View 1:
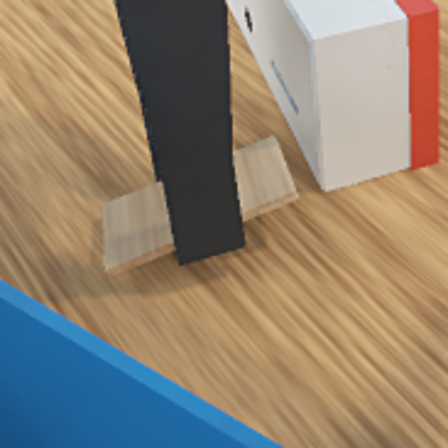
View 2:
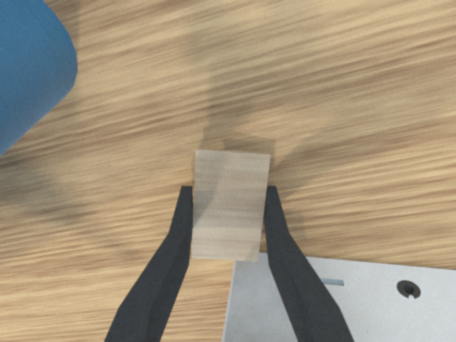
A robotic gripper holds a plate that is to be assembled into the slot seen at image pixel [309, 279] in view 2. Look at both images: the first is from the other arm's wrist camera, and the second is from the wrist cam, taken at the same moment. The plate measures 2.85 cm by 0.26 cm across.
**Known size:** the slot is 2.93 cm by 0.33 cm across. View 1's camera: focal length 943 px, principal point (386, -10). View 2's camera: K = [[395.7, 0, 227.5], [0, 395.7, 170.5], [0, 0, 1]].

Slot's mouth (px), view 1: (283, 84)
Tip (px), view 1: (286, 165)
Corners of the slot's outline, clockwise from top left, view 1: (269, 55), (296, 107), (297, 116), (270, 64)
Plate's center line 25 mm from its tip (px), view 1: (197, 201)
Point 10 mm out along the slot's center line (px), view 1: (251, 92)
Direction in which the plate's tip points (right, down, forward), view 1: [0.92, -0.35, 0.16]
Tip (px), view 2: (224, 258)
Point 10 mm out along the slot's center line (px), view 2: (312, 264)
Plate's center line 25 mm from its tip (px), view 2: (228, 208)
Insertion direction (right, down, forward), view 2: [0.01, 0.82, 0.58]
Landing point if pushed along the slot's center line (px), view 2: (225, 273)
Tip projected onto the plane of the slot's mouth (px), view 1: (321, 155)
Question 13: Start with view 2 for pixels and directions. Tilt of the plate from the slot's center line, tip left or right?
Left
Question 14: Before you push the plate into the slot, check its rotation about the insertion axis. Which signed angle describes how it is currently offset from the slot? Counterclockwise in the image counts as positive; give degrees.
+7°
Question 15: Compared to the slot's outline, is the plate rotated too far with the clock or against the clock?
against
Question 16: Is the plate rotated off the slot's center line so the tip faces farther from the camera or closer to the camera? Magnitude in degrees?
12 deg closer
